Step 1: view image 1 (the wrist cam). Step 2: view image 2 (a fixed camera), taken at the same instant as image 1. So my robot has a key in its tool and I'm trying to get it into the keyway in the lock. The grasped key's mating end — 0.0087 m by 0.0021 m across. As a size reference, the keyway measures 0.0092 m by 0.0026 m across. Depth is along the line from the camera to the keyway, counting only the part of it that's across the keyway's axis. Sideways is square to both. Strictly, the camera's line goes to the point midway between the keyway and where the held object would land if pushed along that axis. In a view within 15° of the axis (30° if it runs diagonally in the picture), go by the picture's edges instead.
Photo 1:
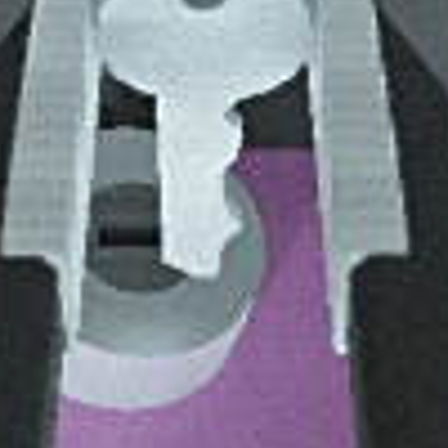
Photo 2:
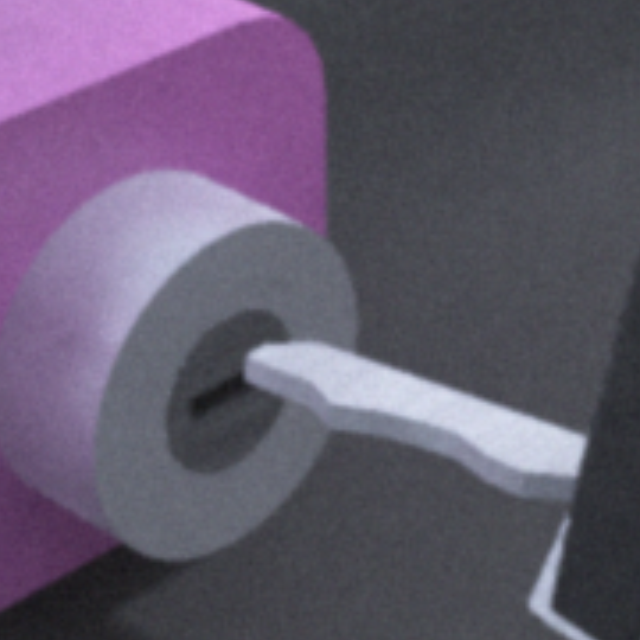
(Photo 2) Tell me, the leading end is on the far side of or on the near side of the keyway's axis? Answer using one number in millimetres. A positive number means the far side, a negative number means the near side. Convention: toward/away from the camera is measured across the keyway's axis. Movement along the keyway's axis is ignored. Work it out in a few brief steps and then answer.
Photo 2: leading end at [255, 362], keyway at [230, 391]
Photo 1: leading end at [204, 265], keyway at [137, 236]
Let g be the gap along the axis, d the offset away from photo 2's camera, and s the offset downward in photo 2
s ≈ -3.0 mm
In photo 2 it looks 0.6 mm out along the axis: 0.78 g + 0.62 d = 0.6
In photo 1 it looks 7.8 mm across the axis (right is positive): -0.93 d + 0.37 s = 7.8
Solving: g = 8.4 mm, d = -9.6 mm
Answer: -9.6
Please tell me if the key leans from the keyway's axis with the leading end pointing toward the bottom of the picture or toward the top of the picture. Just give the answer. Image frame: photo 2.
down
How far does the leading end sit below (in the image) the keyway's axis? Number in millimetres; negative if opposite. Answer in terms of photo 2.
-3.0
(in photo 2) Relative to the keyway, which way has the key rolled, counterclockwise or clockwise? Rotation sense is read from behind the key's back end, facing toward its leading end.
clockwise
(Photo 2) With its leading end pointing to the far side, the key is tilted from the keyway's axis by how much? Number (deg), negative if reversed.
-9
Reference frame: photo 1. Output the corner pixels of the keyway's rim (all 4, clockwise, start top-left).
[97, 227], [175, 226], [178, 246], [98, 247]
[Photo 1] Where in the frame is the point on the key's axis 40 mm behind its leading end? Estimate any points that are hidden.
[204, 39]
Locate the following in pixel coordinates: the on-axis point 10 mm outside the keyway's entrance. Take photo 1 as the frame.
[151, 189]
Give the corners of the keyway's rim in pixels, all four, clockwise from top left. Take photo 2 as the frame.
[189, 399], [270, 357], [270, 383], [190, 426]
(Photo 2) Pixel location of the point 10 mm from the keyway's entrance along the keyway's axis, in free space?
[315, 437]
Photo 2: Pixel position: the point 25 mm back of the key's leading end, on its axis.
[528, 460]
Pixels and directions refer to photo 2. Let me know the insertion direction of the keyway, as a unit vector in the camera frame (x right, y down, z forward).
[-0.73, -0.29, 0.62]
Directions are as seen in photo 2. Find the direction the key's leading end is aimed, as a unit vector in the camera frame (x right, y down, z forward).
[-0.85, -0.24, 0.48]
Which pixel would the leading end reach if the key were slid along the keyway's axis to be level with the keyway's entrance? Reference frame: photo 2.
[181, 323]
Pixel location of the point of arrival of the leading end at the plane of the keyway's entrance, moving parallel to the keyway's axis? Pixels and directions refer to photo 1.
[190, 304]
